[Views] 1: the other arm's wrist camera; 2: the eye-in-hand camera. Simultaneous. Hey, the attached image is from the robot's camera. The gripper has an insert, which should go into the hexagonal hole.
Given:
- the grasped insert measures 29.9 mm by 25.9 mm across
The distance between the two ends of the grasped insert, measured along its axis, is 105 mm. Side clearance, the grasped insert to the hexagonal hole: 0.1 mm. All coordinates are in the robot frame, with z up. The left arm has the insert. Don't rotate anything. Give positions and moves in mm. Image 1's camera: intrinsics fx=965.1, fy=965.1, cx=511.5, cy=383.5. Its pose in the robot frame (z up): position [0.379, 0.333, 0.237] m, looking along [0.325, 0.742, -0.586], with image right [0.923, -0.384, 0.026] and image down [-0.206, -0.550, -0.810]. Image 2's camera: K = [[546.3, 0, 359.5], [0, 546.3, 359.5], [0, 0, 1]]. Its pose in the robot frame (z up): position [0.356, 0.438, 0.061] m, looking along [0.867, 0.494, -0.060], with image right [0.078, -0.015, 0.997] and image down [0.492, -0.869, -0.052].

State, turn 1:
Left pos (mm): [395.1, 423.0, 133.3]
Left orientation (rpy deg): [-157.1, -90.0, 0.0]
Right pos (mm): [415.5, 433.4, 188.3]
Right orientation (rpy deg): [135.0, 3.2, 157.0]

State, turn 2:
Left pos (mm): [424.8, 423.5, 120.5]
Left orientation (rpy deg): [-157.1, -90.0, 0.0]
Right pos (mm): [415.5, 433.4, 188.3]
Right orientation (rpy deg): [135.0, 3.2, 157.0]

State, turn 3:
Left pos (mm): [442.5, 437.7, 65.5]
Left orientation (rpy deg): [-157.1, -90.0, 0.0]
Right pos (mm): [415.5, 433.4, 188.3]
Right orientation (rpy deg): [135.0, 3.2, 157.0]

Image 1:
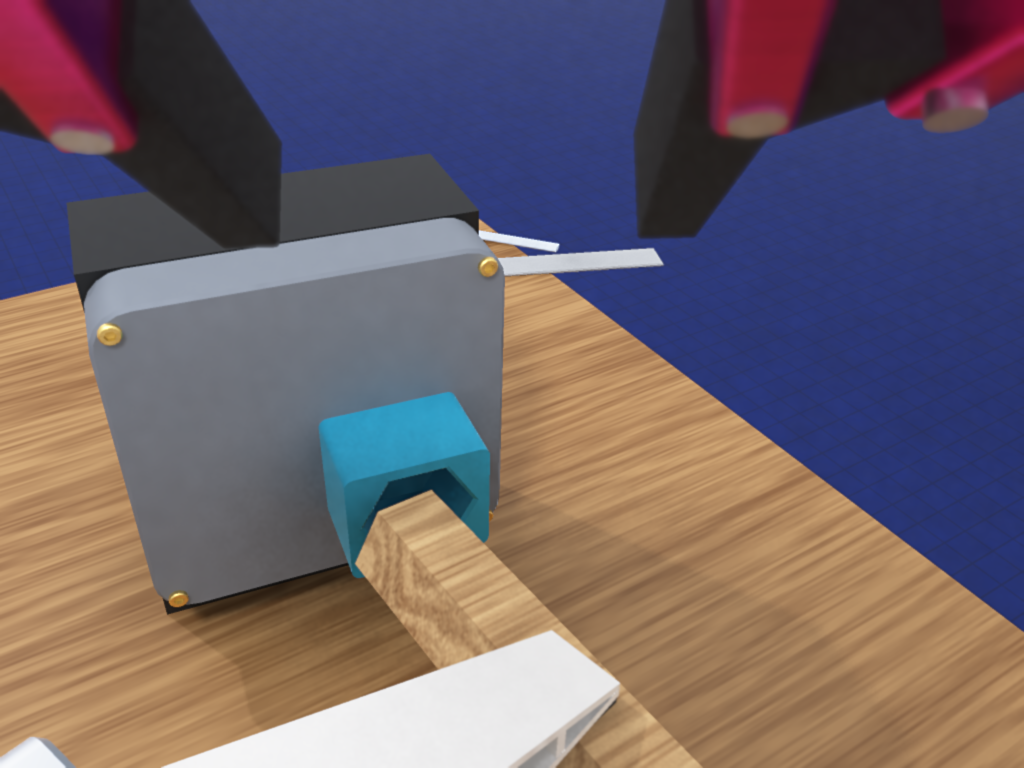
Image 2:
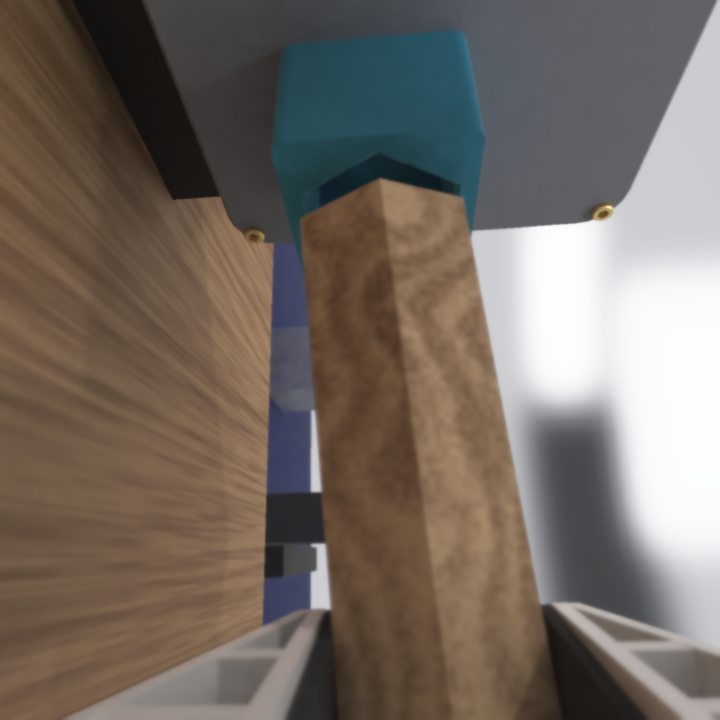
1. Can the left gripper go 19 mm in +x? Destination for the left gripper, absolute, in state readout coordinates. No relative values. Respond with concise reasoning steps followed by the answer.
Now at [442.5, 437.7, 65.5]
Move by [19.0, 0.0, 0.0]
x: 442.5 + 19.0 = 461.5
y: 437.7 + 0.0 = 437.7
z: 65.5 + 0.0 = 65.5
Final answer: [461.5, 437.7, 65.5]
